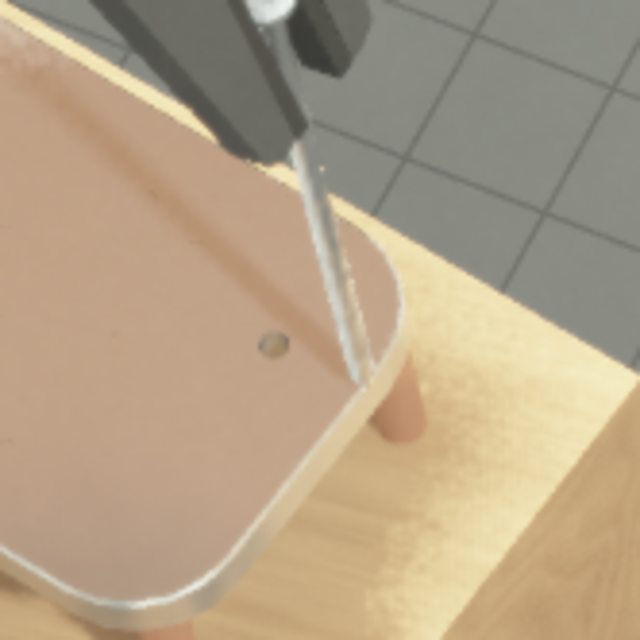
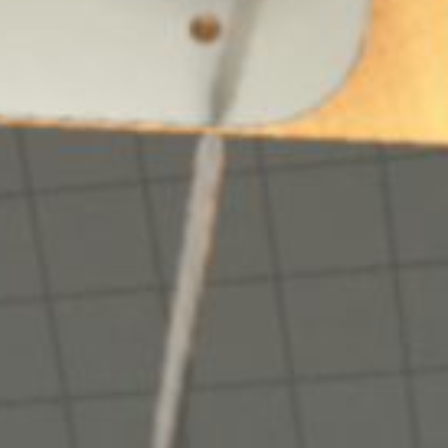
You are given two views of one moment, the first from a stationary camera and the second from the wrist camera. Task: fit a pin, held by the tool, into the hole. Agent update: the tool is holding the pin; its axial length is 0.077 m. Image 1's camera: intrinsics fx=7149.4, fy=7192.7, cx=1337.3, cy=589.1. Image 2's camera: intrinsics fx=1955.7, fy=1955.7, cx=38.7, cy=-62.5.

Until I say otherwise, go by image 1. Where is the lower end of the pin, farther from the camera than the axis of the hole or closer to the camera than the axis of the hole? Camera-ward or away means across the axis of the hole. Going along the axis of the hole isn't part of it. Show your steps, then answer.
Image 1: tip at (366, 387), hole at (274, 345)
Image 2: tip at (213, 131), hole at (205, 28)
Let g be the gap along the axis, d the offset away from image 1's camera, and s the offset to the right in image 1
s ≈ 7.4 mm
In image 1 it looks -6.1 mm out along the axis: 0.49 g + 0.87 d - 0.01 s = -6.1
In image 2 it looks 9.5 mm out along the axis: 0.34 g - 0.76 d + 0.55 s = 9.5
Solving: g = 0.2 mm, d = -7.0 mm
=> closer

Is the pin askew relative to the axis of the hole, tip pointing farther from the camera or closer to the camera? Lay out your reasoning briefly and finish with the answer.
Tip at (366, 387)
50 mm back along its center line: (301, 141)
If it were straight, that would be at (300, 124)
The difference has a component of 15.9 px closer to the camera
At about 9.75 px/mm, that's 15.9 / 9.75 = 1.6 mm
Its back end leans asin(1.6 / 50) = 2° that way, so its tip points farther from the camera
=> farther
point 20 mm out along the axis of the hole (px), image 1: (246, 243)
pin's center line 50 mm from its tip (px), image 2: (168, 420)
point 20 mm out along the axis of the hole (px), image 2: (195, 110)
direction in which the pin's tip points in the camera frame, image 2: [0.15, -0.32, 0.94]
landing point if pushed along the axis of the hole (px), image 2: (213, 130)
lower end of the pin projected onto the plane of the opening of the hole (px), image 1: (366, 388)

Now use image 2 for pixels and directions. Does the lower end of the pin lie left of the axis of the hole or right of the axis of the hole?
right

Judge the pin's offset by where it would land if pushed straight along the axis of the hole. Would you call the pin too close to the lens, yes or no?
No

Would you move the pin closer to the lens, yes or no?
Yes
